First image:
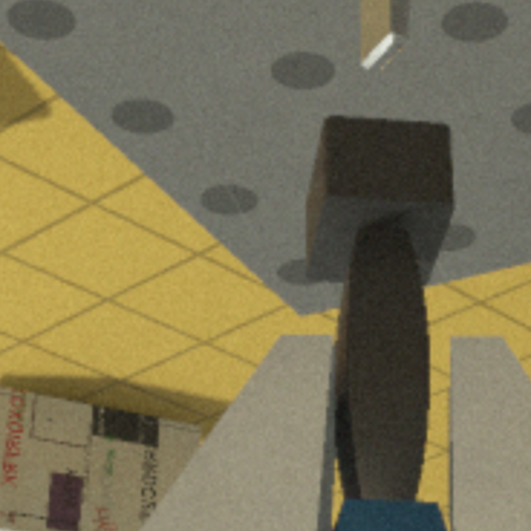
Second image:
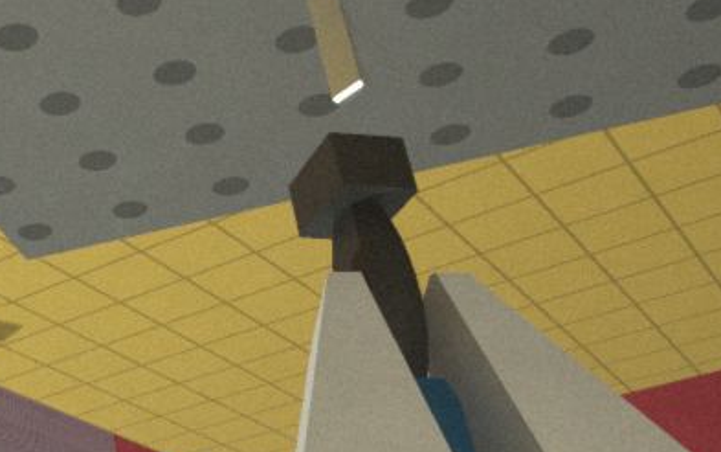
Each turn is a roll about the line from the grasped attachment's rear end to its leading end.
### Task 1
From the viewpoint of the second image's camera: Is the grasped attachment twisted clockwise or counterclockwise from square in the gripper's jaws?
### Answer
clockwise
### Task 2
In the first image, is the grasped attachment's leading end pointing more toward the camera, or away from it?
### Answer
away
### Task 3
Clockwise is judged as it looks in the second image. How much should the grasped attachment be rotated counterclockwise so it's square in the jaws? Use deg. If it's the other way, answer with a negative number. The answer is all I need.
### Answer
9.4
